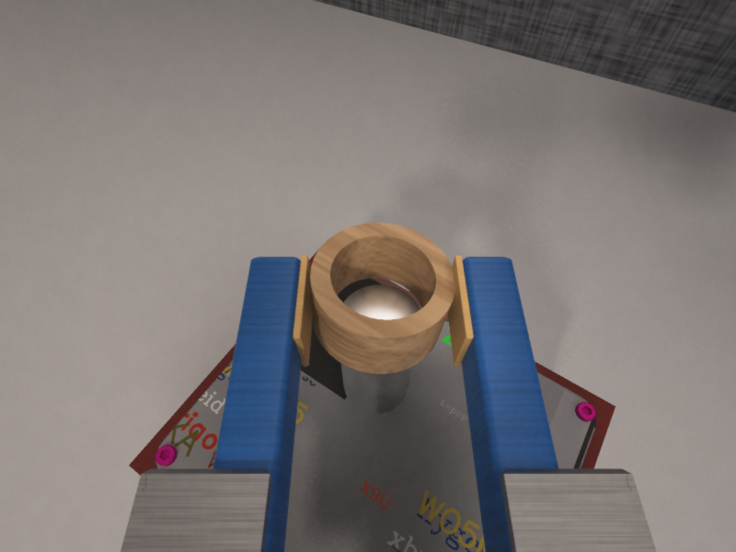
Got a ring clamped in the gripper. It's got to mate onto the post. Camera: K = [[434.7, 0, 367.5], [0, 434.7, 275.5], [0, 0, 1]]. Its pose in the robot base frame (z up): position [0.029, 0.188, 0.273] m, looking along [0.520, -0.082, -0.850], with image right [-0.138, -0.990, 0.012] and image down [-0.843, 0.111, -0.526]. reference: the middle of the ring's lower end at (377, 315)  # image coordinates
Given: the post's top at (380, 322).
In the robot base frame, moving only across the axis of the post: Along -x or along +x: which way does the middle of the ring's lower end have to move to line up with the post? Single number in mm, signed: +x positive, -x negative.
-0.4
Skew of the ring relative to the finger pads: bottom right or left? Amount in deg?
Left, 4°
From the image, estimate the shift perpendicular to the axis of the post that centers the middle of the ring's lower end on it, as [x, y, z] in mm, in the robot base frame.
[-0.4, -1.1, 0.0]
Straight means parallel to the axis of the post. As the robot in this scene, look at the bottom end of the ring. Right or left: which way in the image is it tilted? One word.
left
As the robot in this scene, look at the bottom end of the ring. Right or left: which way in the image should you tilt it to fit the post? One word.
right
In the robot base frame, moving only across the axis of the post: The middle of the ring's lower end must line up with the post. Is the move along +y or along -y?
-y
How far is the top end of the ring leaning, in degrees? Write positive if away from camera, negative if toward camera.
+6°
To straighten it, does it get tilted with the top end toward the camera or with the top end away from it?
Top toward
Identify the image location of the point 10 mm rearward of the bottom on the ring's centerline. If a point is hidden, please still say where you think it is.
(380, 294)
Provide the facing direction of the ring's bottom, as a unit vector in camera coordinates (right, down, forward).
[-0.07, 0.61, 0.79]
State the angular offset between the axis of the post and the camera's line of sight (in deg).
26°
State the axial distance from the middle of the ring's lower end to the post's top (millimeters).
4.3 mm
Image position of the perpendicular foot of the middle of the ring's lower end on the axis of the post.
(381, 315)
